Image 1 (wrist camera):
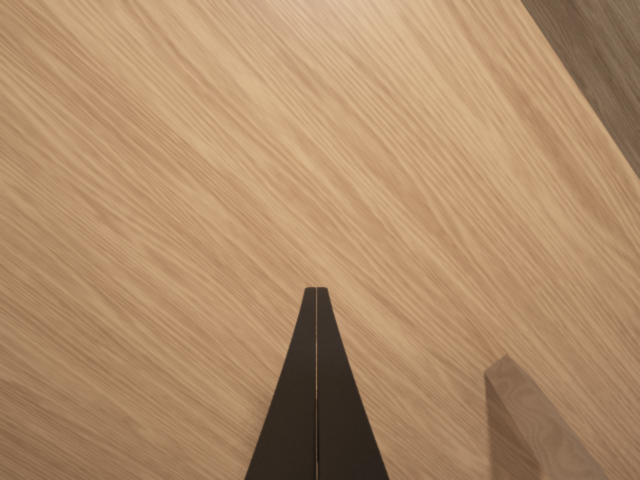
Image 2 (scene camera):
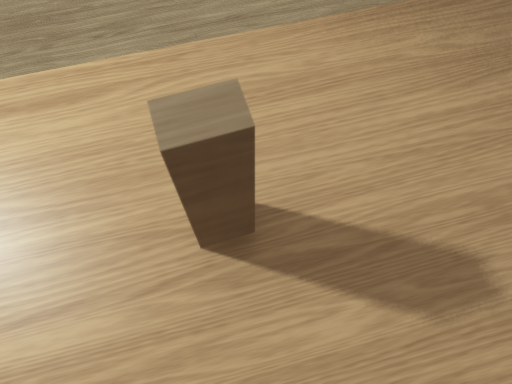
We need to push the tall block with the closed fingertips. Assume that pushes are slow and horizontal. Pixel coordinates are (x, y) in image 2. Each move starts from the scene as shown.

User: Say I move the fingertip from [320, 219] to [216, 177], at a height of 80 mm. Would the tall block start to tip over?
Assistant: Yes.

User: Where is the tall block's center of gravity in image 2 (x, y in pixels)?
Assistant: [214, 183]

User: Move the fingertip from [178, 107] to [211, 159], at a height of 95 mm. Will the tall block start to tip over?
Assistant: Yes
